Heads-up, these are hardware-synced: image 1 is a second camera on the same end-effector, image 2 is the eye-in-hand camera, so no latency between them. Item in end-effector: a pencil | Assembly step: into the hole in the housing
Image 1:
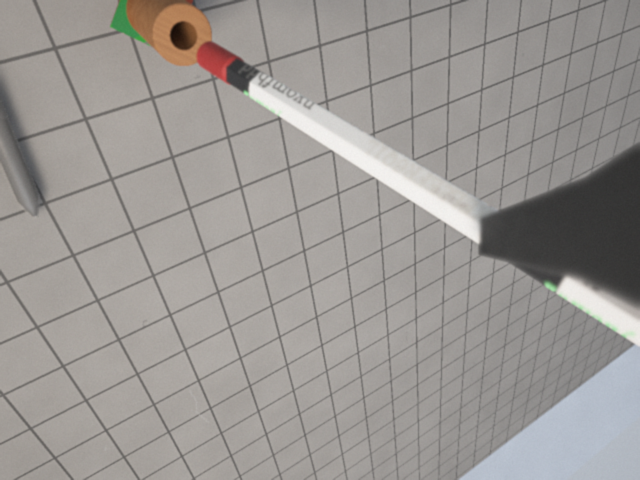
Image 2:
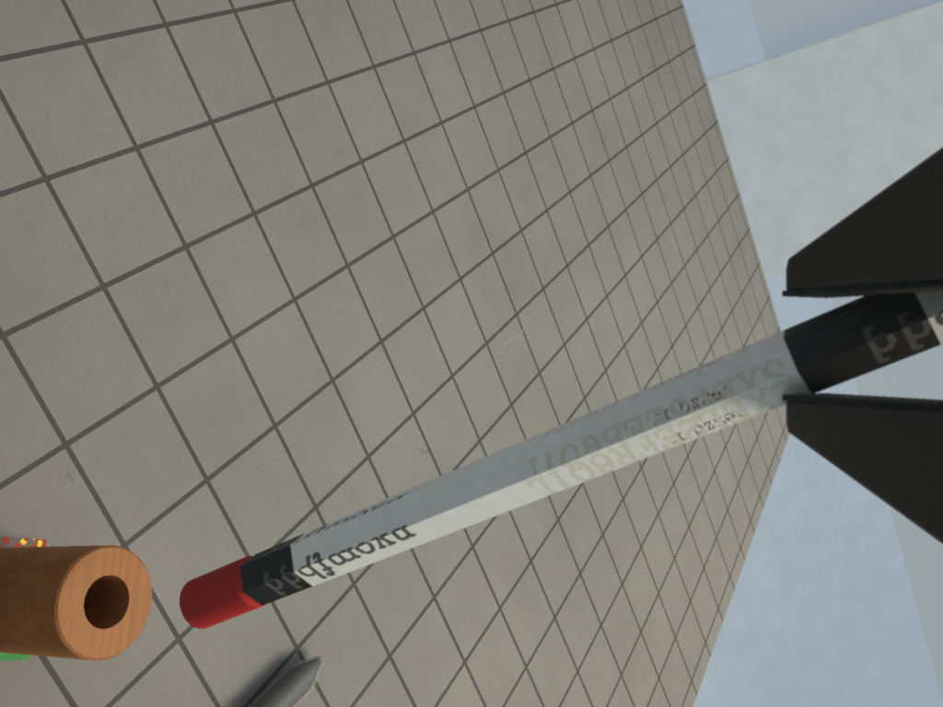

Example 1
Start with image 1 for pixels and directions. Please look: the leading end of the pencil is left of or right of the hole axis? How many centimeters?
left, 0.01 cm
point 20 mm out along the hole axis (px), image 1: (204, 52)
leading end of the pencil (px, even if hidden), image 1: (206, 53)
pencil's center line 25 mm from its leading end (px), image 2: (310, 558)
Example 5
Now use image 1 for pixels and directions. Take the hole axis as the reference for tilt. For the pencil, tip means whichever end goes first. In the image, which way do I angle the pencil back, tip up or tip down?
Tip down
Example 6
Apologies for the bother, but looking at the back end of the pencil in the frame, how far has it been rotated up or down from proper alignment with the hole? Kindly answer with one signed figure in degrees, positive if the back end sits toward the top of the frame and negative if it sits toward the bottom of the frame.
-8°
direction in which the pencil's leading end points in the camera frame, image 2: [-0.80, 0.40, 0.44]
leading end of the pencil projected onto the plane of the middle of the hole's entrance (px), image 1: (183, 35)
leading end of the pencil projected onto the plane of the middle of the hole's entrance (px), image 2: (107, 602)
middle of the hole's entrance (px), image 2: (107, 601)
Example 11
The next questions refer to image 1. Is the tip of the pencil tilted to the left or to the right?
The tip is tilted to the left.
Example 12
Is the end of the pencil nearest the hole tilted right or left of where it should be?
left
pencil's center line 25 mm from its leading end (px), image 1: (260, 87)
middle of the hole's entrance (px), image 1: (183, 36)
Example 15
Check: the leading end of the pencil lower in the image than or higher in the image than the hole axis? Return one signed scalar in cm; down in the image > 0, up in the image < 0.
0.00
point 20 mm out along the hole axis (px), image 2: (186, 604)
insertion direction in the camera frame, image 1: [-0.48, -0.52, 0.71]
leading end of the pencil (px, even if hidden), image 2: (195, 605)
